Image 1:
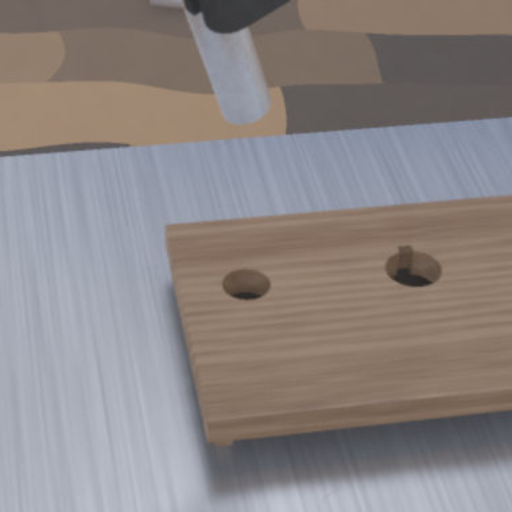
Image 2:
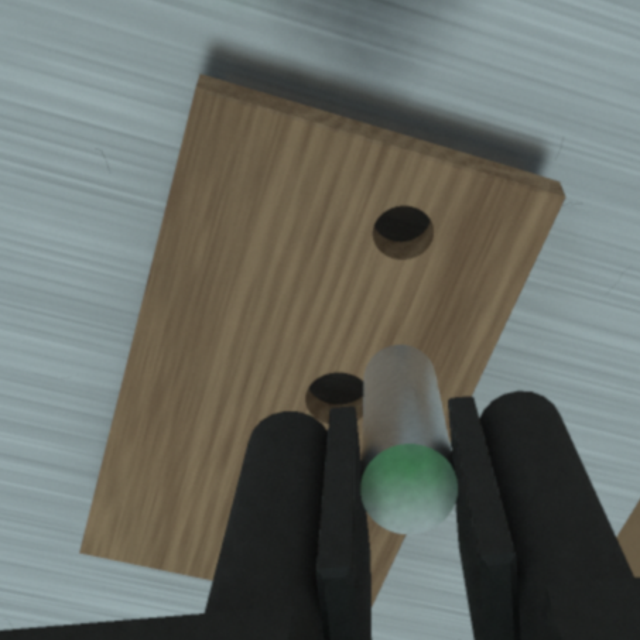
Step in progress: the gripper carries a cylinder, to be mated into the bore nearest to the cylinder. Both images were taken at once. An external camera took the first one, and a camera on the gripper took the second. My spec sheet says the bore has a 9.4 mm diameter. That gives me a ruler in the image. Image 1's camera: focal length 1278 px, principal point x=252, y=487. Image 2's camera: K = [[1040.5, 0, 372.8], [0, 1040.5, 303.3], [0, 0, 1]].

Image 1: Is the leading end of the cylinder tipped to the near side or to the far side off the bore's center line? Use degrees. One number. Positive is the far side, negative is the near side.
+11

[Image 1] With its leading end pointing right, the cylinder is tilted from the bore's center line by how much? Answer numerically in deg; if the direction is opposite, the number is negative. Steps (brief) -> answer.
Leading end at x=246, y=106
10 mm back along its center line: x=230, y=59
If it were straight, that would be at x=248, y=50
The difference has a component of 17.3 px left
At about 6.25 px/mm, that's 17.3 / 6.25 = 2.8 mm
Its tail end leans asin(2.8 / 10) = 16° that way, so its leading end points right
Final answer: +16

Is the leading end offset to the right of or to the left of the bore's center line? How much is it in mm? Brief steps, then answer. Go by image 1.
Leading end at x=246, y=106, bore at x=246, y=284
Gap along the axis ≈ 40.1 mm
Pushed straight in, it lands at x=242, y=294
Its miss has a component of 4.1 px left
Scale that way ≈ 5.26 px/mm
Offset = 4.1 / 5.26 = 0.8 mm
Final answer: left, 0.8 mm

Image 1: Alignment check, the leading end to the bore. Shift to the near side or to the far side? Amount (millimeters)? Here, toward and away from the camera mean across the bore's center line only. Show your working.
Image 1: leading end at x=246, y=106, bore at x=246, y=284
Image 2: leading end at x=399, y=379, bore at x=403, y=233
Let g be the gap along the axis, d the offset away from image 1's camera, and s the offset to the right in image 1
s ≈ -0.8 mm
In image 1 it looks 29.2 mm out along the axis: 0.78 g + 0.63 d = 29.2
In image 2 it looks -2.1 mm across the axis (right is positive): 0.82 d - 0.58 s = -2.1
Solving: g = 40.0 mm, d = -3.1 mm
Final answer: far side, 3.1 mm
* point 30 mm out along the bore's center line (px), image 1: x=250, y=148
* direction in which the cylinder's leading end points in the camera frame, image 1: [0.26, 0.51, 0.82]
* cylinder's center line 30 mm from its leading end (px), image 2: x=408, y=478
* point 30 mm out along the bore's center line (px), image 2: x=414, y=345
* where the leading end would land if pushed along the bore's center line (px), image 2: x=387, y=220

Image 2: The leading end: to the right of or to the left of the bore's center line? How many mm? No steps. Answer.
left, 2.2 mm
